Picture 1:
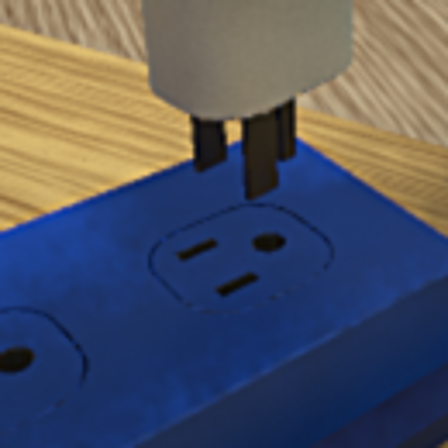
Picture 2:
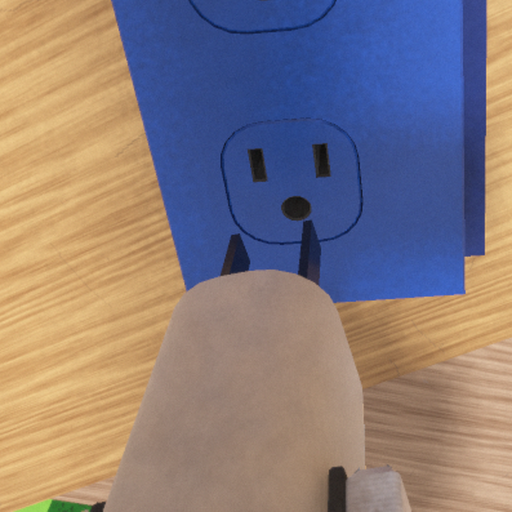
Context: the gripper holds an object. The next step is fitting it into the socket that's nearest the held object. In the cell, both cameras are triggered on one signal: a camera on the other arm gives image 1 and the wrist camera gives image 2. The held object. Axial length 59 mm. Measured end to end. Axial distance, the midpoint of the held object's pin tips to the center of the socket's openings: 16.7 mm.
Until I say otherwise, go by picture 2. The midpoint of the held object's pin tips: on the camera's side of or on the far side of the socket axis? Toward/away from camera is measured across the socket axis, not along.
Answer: Far side
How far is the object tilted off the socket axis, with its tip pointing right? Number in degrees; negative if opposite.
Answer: 0
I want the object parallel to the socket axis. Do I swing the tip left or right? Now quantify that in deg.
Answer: 0°
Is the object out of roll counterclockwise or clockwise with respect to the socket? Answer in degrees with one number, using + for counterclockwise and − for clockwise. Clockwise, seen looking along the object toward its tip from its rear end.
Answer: 8
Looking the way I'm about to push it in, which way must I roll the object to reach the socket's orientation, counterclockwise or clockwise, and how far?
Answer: Clockwise, 8°.
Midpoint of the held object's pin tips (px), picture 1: (258, 168)
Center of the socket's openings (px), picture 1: (241, 254)
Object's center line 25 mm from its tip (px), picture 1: (252, 37)
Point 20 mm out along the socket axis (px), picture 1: (235, 159)
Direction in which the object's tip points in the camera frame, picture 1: [-0.03, 0.88, 0.48]
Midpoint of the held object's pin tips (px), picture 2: (284, 262)
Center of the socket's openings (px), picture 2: (292, 184)
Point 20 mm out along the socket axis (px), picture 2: (282, 257)
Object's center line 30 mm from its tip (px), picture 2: (260, 441)
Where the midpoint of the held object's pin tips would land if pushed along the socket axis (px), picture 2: (293, 202)
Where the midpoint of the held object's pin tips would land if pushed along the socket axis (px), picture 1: (262, 247)
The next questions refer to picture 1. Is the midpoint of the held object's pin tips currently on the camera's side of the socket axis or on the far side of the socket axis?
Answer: Far side
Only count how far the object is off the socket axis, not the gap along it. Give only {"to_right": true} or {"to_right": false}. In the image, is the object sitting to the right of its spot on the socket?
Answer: {"to_right": true}
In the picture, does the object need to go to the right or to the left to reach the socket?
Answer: It needs to go to the left.
